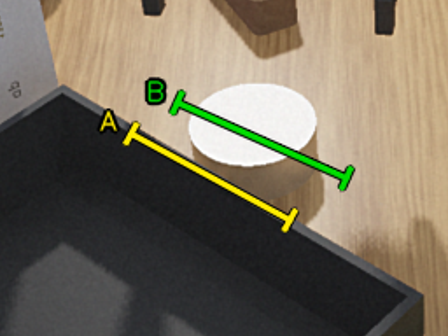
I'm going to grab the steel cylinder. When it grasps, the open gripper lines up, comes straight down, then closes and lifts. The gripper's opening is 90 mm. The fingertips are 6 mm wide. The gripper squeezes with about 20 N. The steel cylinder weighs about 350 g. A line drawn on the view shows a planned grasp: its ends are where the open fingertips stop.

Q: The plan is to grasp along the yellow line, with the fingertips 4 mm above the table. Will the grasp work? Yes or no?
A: No
